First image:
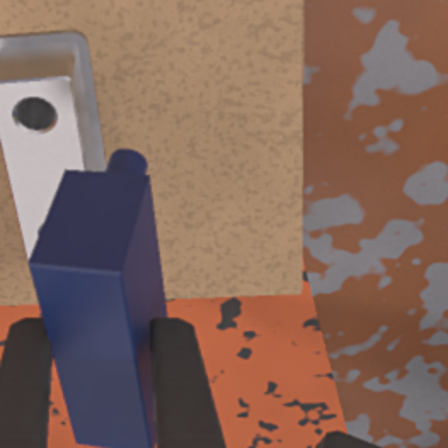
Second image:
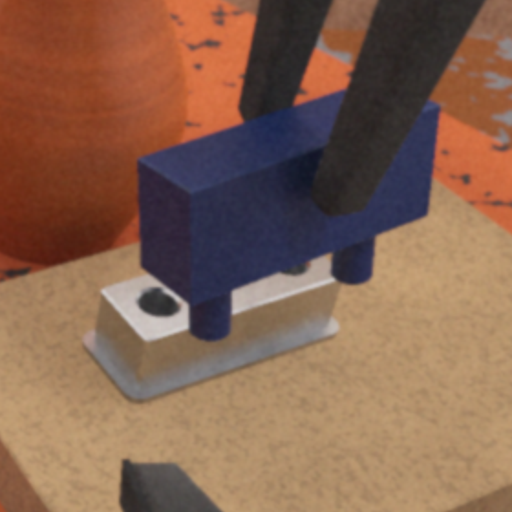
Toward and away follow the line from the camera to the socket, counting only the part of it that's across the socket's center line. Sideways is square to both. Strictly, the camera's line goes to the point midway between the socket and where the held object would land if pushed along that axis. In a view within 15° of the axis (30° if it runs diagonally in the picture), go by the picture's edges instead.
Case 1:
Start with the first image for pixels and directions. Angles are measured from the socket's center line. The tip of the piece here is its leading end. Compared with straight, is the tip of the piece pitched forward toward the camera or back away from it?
The tip is pitched forward toward the camera.
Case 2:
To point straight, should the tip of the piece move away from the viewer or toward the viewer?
away
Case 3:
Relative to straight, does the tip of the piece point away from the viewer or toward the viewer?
toward
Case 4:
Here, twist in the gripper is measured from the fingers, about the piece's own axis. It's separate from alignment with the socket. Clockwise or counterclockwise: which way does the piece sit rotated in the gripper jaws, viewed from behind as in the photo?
Counterclockwise
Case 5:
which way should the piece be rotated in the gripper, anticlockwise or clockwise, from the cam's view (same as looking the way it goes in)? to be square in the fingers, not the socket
clockwise
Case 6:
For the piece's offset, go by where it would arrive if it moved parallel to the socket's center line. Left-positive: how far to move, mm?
18.1 mm
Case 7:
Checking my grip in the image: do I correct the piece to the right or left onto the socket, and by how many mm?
Left, 18.1 mm
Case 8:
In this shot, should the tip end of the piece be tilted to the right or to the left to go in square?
It should be tilted to the left.
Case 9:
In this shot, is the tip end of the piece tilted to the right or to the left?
It's tilted to the right.
